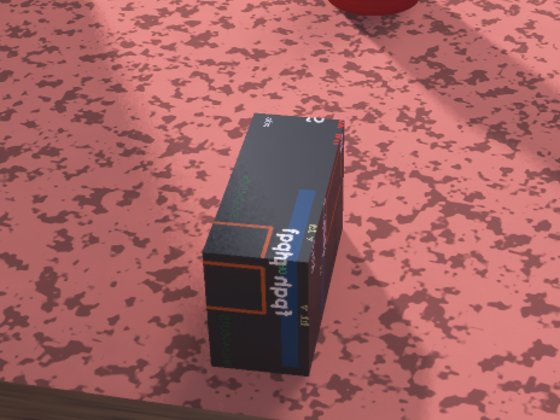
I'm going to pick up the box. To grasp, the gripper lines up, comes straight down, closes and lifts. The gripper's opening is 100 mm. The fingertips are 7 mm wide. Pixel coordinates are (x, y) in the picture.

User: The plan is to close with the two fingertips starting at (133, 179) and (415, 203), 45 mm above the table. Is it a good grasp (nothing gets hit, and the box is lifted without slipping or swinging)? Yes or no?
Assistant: Yes
